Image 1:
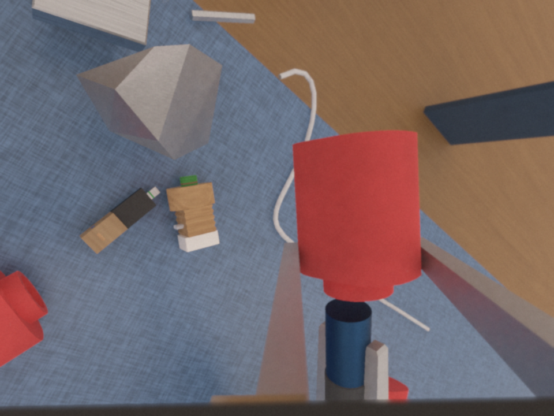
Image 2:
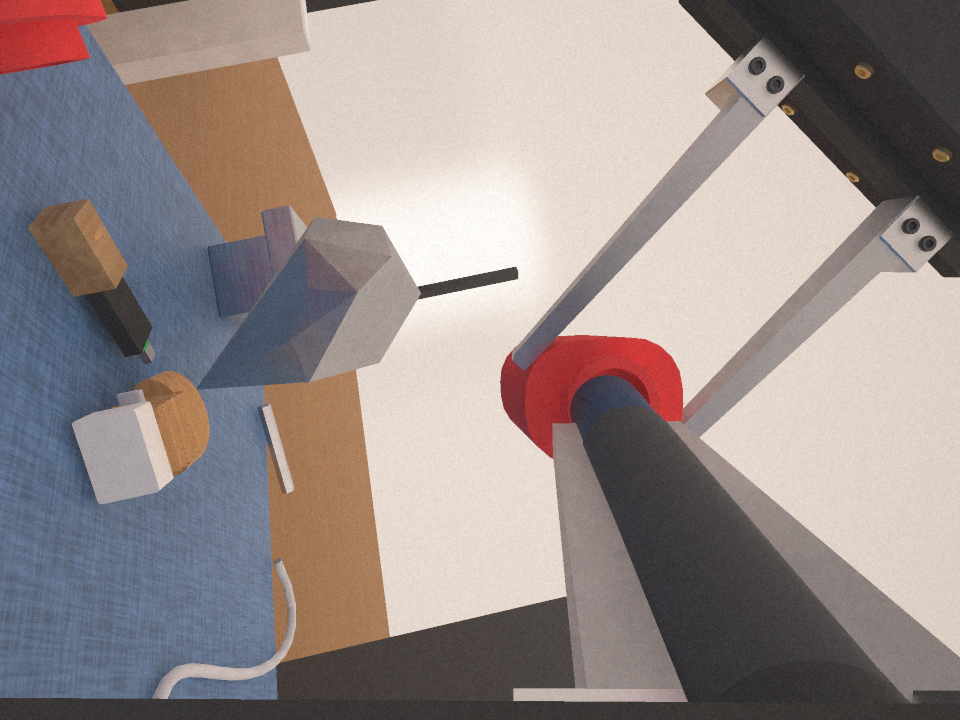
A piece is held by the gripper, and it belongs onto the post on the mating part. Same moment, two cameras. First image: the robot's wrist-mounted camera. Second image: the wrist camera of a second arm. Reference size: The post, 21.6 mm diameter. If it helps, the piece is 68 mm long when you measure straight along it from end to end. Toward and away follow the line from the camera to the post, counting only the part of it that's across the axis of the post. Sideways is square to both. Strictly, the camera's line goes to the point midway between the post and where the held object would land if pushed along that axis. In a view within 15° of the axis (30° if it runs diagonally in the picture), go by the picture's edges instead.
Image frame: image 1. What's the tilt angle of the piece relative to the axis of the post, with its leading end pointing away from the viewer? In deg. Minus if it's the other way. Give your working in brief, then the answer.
If it were straight, the piece would be seen about 61° from end-on
It's seen about 73° from end-on
Its rear end leans 73 - 61 = 12° away from the viewer, so its leading end points toward the viewer
Answer: -12
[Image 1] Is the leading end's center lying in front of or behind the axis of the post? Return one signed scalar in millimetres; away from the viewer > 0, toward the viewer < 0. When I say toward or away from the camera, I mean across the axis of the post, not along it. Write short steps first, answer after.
Image 1: leading end at (357,290), post at (348,309)
Image 2: leading end at (614,404), post at (606,410)
Let g be the gap along the axis, d the offset away from image 1's camera, and s the offset to the right in image 1
s ≈ 4.2 mm
In image 1 it looks 8.6 mm out along the axis: 0.85 g + 0.52 d - 0.01 s = 8.6
In image 2 it looks 3.0 mm across the axis (right is positive): -0.89 d + 0.46 s = 3.0
Solving: g = 10.9 mm, d = -1.2 mm
Answer: -1.2
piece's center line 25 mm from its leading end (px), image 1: (355,236)
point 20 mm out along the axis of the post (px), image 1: (348,270)
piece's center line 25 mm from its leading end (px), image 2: (591,395)
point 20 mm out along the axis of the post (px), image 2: (596,393)
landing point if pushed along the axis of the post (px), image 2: (620,414)
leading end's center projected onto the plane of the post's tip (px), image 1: (357,311)
